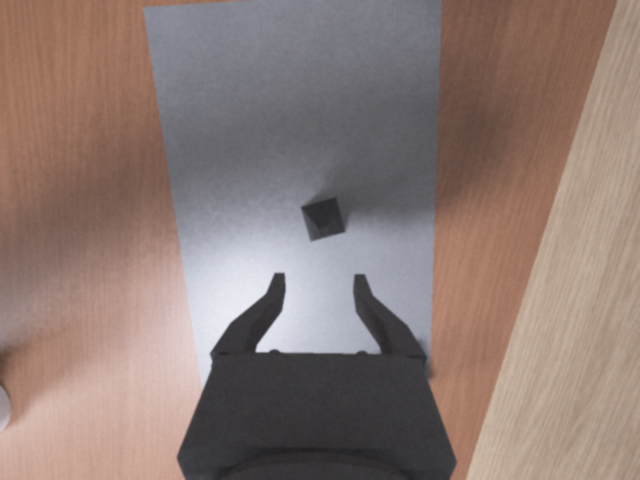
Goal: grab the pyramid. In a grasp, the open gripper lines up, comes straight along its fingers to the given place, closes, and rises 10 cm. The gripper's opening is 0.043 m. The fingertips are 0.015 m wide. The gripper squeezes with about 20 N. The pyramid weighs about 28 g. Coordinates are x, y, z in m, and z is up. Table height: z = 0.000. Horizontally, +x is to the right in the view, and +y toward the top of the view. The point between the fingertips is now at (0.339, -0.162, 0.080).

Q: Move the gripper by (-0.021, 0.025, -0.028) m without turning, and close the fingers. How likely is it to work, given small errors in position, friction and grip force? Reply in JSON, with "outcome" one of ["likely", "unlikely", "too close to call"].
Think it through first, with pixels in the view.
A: Open fingertips: (260, 235) and (320, 236)
Their height above the table: 0.052 m
Way in: a finger hits the pyramid at (320, 236).
Answer: {"outcome": "unlikely"}
